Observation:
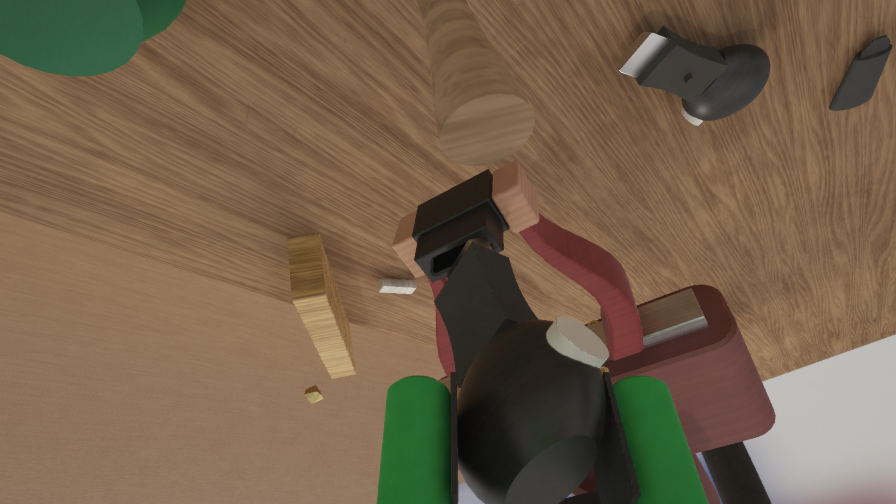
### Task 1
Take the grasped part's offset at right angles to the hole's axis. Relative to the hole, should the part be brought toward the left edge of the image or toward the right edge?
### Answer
It should be brought toward the left edge.
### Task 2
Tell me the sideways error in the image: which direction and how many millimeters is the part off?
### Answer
Right, 1.6 mm
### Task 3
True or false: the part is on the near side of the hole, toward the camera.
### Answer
True
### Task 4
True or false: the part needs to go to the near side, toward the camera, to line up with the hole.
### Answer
False
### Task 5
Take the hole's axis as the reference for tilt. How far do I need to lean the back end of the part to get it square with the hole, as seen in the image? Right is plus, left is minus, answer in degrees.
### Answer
-14°
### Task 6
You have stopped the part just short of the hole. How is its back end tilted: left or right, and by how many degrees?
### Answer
Right, 14°
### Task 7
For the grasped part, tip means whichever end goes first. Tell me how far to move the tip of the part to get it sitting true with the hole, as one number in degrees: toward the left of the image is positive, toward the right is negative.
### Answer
-14°
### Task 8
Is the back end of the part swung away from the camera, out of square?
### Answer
No
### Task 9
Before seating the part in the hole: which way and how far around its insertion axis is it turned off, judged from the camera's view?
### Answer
counterclockwise 27°
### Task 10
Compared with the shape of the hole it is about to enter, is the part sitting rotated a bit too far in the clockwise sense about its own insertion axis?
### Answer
No
